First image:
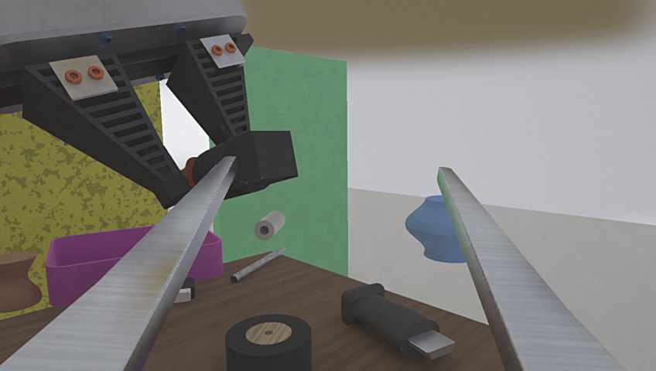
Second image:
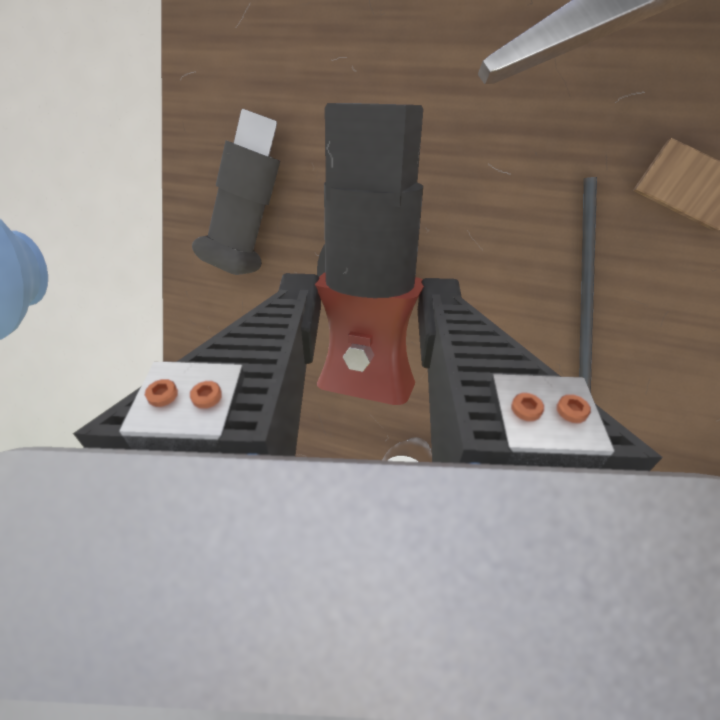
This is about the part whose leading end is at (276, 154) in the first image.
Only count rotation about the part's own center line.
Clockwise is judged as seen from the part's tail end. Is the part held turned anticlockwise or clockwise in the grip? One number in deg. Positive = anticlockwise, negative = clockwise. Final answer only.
17

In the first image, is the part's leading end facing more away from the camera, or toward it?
toward

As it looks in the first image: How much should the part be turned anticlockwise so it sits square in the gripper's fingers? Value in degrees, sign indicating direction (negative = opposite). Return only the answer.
17

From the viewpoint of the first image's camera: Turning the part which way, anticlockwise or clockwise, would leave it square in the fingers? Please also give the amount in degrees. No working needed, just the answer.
anticlockwise, 17°
